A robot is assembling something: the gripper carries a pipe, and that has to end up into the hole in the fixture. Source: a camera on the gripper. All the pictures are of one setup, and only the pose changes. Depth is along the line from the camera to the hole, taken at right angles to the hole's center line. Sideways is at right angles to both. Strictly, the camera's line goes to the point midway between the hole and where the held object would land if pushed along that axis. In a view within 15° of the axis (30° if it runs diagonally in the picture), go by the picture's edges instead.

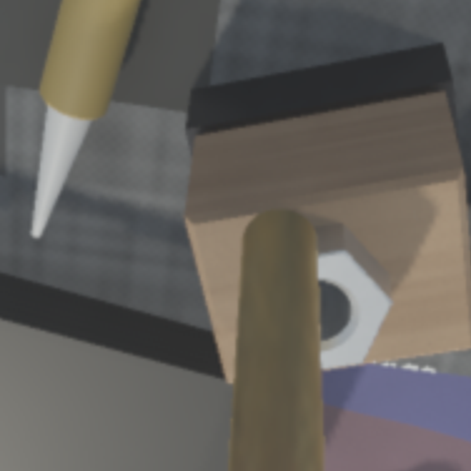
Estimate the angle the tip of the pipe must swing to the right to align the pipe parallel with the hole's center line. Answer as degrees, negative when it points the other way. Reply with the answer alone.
0
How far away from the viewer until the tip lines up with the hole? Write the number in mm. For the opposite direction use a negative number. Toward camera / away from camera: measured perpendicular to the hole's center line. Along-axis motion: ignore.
15.1
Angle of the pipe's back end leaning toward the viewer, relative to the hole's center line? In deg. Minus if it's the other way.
0

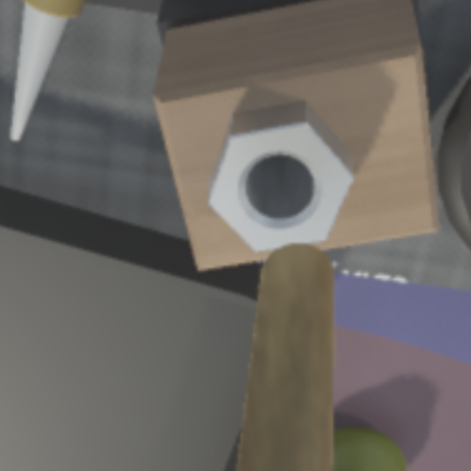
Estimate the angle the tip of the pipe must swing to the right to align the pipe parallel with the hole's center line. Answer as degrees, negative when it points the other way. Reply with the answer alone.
-2
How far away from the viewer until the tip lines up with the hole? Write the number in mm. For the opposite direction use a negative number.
-4.4
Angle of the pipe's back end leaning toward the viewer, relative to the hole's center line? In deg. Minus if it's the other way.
5

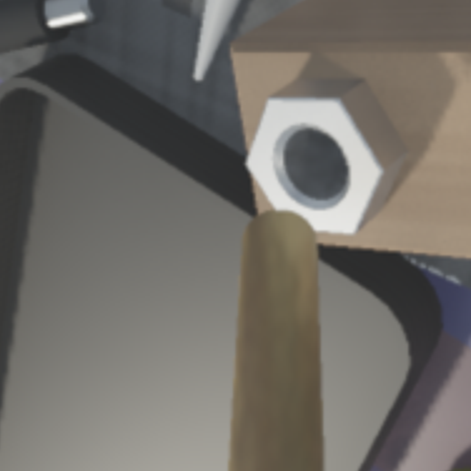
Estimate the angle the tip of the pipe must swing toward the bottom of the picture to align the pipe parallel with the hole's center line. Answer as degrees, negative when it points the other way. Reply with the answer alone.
22
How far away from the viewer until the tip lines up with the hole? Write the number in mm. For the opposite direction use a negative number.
-3.8
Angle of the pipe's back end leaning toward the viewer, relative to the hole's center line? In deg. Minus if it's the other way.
22

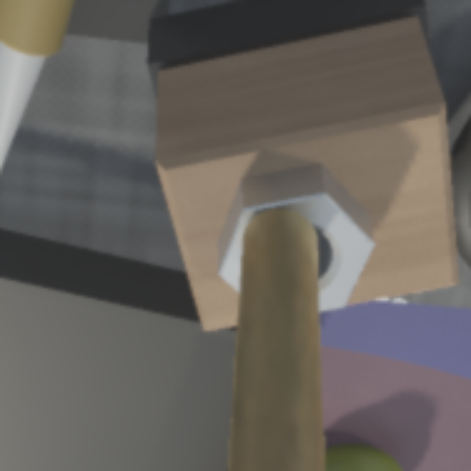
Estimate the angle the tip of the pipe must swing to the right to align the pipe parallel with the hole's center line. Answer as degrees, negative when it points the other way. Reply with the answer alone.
-3
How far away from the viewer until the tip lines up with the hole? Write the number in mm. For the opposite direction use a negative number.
4.9
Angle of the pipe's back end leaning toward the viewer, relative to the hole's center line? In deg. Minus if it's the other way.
5

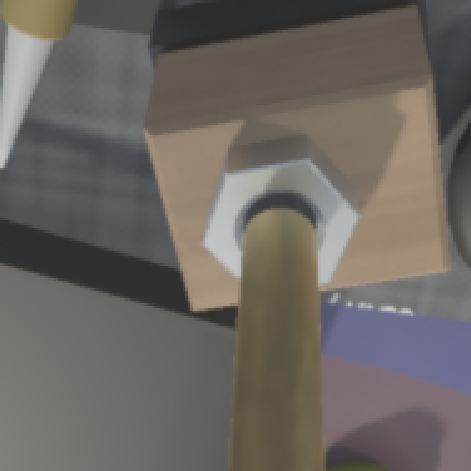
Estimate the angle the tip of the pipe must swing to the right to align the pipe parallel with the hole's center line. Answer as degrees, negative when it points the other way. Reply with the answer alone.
0
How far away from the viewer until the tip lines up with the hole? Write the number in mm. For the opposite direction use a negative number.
0.0
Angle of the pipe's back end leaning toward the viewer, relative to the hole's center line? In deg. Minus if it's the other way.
0

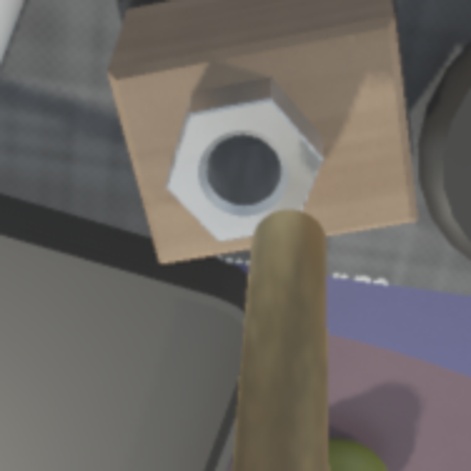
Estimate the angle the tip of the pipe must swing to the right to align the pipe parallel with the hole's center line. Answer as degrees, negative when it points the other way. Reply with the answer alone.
-1
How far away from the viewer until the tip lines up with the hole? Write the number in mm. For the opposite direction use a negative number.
-7.6
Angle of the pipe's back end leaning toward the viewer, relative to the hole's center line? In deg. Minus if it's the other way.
-2

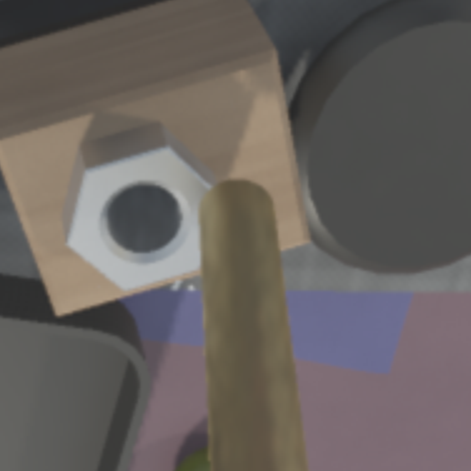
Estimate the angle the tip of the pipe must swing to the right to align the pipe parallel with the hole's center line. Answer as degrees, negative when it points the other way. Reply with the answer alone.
-10
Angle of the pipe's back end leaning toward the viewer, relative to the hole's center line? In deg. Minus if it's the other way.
-1
